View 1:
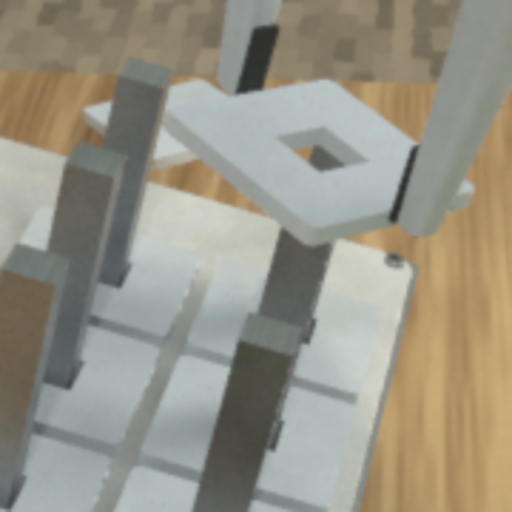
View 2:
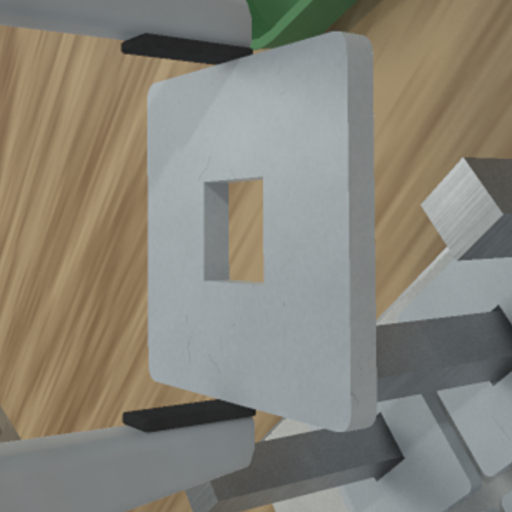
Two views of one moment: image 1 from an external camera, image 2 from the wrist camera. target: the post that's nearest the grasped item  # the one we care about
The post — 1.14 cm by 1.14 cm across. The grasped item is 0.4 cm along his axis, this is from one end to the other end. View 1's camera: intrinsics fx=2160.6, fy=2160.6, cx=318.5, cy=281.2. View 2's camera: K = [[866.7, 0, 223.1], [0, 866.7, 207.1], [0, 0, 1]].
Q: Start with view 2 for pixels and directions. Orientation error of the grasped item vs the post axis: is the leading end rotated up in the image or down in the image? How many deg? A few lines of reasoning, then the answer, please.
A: Leading end at [257, 230]
10 mm back along its center line: [194, 231]
If it were straight, that would be at [194, 232]
The difference has a component of 1.6 px up in the image
At about 7.9 px/mm, that's 1.6 / 7.9 = 0.2 mm
Its back end leans asin(0.2 / 10) = 1° that way, so its leading end points down in the image
Final answer: Down, 1°

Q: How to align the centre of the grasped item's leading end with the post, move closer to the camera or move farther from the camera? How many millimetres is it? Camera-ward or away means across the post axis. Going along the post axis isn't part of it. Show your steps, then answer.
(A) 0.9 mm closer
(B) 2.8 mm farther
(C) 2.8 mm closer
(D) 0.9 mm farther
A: View 2: leading end at [257, 230], post at [459, 209]
View 1: leading end at [316, 167], post at [270, 333]
Let g be the gap along the axis, d the offset away from view 2's camera, and s the offset downward in view 2
s ≈ 2.4 mm
In view 2 it looks 26.0 mm out along the axis: 0.65 g + 0.76 d - 0.01 s = 26.0
In view 1 it looks 0.0 mm across the axis (right is positive): 0.65 d - 0.76 s = 0.0
Solving: g = 36.8 mm, d = 2.8 mm
Final answer: C

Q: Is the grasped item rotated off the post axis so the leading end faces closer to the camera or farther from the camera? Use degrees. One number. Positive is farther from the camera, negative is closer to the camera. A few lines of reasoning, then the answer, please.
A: If it were straight, the grasped item would be seen about 53° from end-on
It's seen about 53° from end-on
Its back end leans 53 - 53 = 0°
Final answer: 0
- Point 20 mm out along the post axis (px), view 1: [293, 250]
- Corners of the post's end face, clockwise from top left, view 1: [248, 311], [302, 327], [292, 356], [238, 339]
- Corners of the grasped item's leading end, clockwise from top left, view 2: [170, 87], [374, 32], [379, 430], [172, 376]
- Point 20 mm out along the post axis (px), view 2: [365, 210]
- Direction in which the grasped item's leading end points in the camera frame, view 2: [0.83, 0.01, 0.56]
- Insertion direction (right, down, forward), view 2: [0.82, -0.01, 0.57]
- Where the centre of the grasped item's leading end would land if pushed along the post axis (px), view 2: [446, 224]
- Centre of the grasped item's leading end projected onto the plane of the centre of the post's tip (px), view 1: [272, 324]
